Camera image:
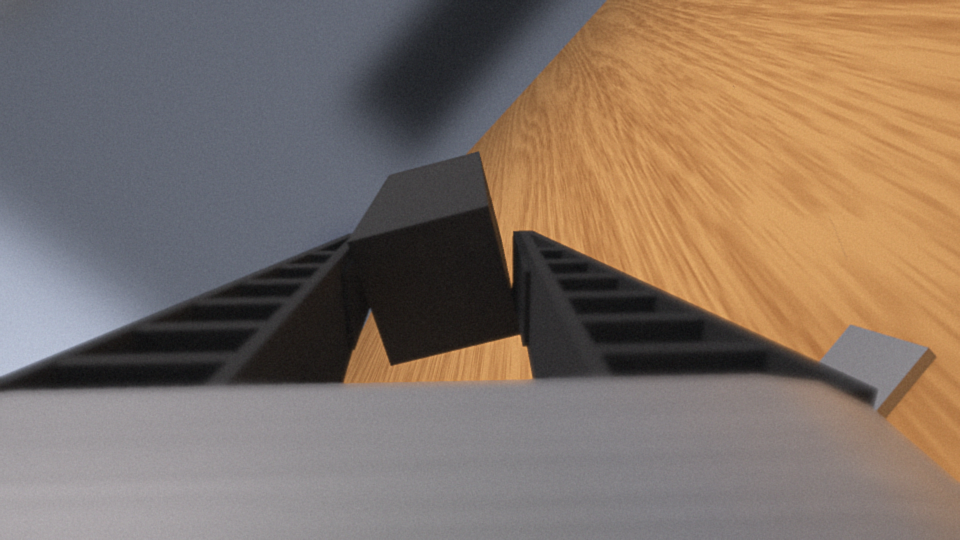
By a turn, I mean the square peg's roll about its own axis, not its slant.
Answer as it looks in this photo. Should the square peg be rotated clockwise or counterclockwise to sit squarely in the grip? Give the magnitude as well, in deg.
clockwise, 13.9°
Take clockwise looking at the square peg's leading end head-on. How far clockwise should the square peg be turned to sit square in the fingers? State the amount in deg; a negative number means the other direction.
-13.9
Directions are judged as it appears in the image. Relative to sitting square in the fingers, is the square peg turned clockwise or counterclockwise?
counterclockwise
